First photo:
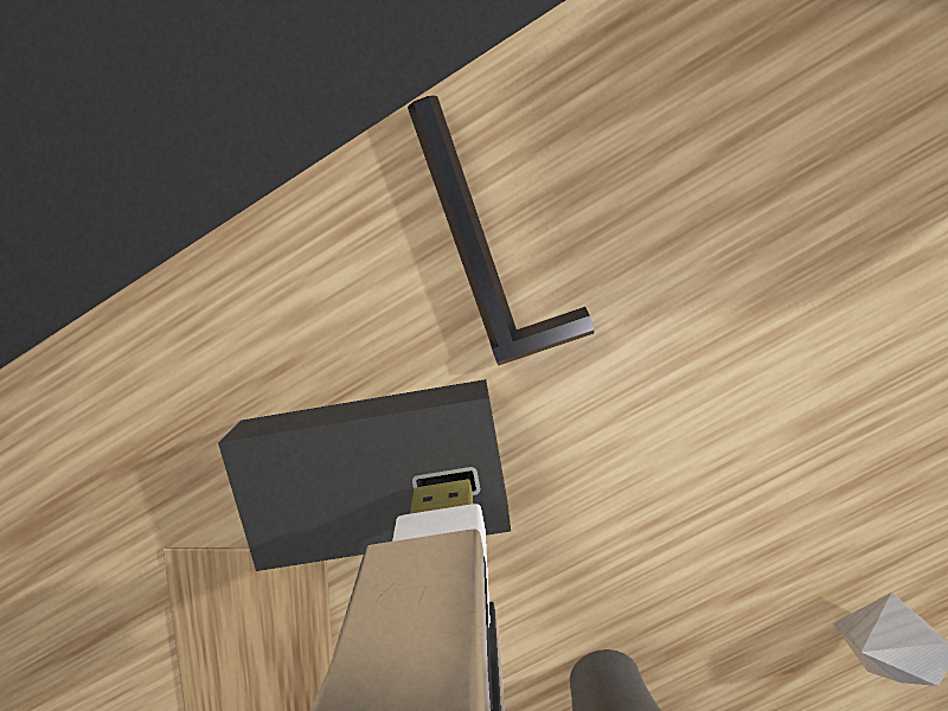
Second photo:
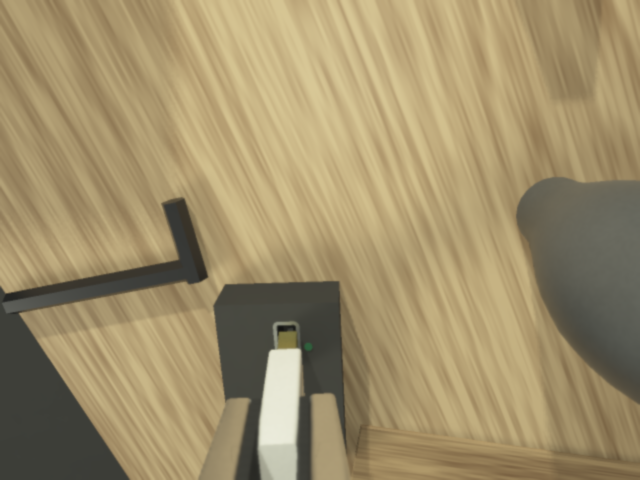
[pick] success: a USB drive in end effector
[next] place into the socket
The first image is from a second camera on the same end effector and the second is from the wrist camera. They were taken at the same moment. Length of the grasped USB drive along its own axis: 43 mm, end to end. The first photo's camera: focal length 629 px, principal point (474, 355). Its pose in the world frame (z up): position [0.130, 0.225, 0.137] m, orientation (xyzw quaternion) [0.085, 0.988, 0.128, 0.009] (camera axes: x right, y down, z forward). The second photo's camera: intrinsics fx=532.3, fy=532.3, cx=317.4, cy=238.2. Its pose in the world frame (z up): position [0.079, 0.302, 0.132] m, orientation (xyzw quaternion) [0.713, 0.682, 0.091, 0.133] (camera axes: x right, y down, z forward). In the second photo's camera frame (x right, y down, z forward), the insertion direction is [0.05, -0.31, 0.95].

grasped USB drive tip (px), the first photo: (443, 492)
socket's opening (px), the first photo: (446, 485)
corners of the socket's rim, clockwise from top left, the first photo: (415, 479), (472, 470), (476, 490), (420, 499)
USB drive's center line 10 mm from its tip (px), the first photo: (441, 518)
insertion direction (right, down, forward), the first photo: [0.00, -0.25, 0.97]
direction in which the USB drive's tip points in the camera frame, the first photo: [-0.01, -0.31, 0.95]
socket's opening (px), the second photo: (287, 346)
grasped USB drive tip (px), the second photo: (289, 352)
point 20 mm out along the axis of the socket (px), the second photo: (278, 393)
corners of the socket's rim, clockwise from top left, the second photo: (276, 325), (295, 324), (299, 368), (280, 368)
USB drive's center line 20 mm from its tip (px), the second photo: (286, 400)
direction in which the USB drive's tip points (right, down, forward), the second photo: [-0.01, -0.31, 0.95]
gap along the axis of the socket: 1.8 mm
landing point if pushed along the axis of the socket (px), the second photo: (290, 349)
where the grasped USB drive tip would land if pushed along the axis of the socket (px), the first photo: (443, 488)
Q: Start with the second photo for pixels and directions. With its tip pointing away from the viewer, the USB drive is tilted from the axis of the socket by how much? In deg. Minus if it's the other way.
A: 1
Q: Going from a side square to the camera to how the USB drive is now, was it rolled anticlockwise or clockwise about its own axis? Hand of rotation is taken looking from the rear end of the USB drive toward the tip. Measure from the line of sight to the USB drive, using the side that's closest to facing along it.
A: anticlockwise
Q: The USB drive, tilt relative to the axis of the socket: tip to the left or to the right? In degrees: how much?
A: 4° left
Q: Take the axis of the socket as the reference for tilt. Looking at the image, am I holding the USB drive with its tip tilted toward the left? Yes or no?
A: Yes
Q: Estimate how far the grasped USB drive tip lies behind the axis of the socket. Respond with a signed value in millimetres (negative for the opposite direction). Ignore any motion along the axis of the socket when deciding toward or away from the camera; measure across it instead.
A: 0.5
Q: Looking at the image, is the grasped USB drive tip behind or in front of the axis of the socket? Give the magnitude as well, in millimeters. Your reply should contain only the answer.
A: 0.5 mm behind
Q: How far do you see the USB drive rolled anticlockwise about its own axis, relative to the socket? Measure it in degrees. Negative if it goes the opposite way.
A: 0
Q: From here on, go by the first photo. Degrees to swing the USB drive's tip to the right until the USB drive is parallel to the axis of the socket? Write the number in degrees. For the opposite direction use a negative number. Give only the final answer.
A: 1
